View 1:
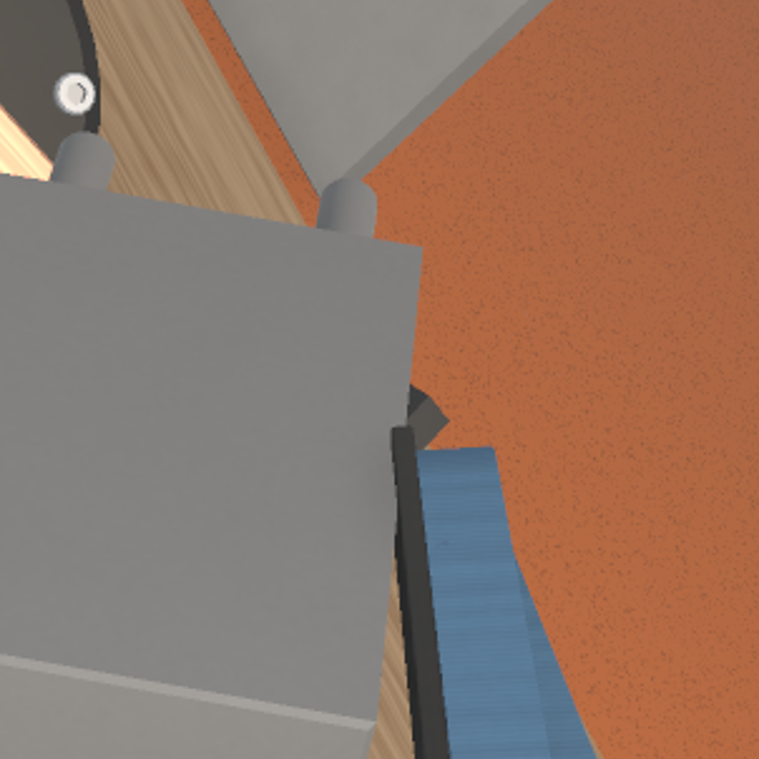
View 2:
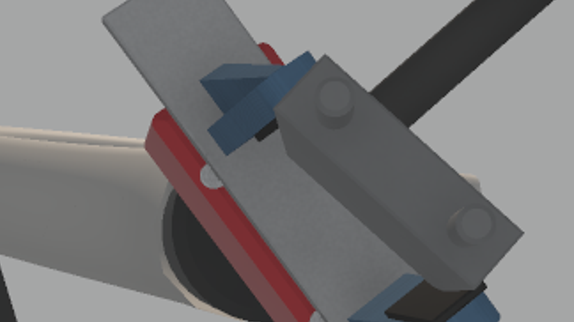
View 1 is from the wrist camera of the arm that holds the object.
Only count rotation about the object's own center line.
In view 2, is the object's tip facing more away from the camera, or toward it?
Toward

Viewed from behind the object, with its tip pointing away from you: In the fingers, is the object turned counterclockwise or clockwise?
Clockwise

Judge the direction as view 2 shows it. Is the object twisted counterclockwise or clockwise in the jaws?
Counterclockwise
